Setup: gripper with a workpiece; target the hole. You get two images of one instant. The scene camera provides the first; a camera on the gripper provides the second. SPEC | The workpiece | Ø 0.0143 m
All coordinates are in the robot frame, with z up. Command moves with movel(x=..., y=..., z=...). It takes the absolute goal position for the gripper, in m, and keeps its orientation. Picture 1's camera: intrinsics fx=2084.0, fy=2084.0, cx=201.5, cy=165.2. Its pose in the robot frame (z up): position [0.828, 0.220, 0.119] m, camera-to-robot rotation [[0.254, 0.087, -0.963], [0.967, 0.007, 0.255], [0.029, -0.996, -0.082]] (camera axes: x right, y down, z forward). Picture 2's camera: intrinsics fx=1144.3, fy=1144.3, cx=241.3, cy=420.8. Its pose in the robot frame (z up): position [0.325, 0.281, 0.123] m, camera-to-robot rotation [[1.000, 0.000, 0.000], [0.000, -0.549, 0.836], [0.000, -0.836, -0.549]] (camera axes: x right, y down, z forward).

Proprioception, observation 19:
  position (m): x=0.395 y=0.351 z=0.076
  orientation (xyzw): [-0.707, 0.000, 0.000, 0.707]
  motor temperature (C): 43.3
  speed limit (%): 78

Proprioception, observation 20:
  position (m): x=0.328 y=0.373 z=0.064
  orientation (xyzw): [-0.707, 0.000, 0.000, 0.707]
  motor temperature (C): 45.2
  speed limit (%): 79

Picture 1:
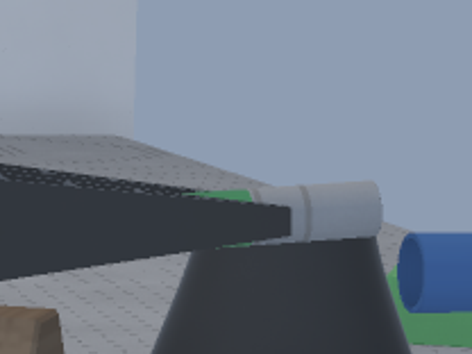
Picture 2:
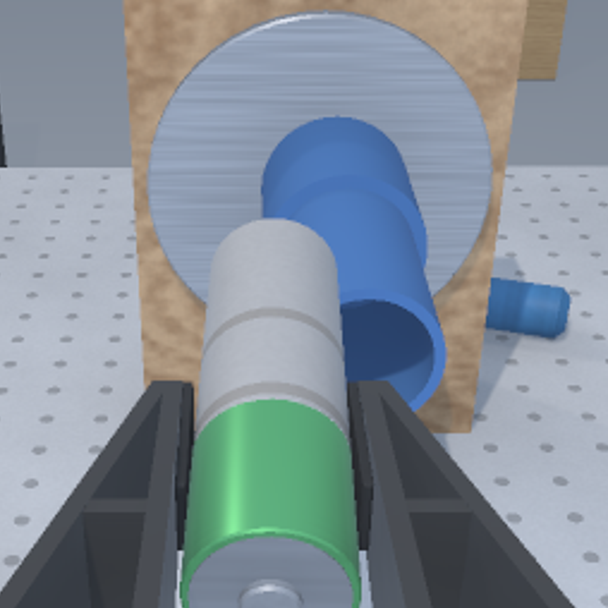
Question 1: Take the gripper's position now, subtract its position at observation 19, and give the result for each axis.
x=-0.067 y=0.022 z=-0.012

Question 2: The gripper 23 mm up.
movel(x=0.328, y=0.373, z=0.087)
